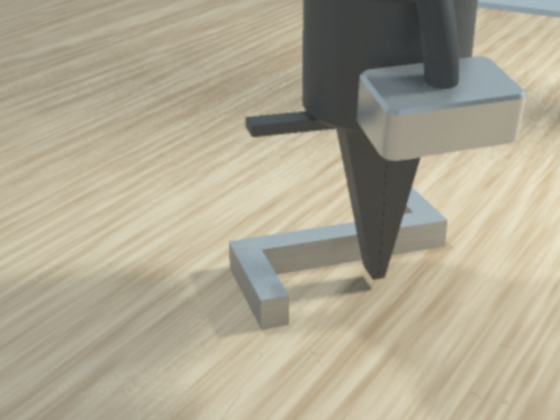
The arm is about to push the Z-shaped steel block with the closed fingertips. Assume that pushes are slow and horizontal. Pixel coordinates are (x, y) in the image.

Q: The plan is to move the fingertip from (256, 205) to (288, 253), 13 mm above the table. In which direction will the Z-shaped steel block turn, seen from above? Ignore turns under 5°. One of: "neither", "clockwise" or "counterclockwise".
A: counterclockwise

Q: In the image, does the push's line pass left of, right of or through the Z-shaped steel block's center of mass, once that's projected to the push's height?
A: Left of it

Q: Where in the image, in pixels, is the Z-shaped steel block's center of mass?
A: (339, 243)

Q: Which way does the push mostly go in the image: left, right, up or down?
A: down
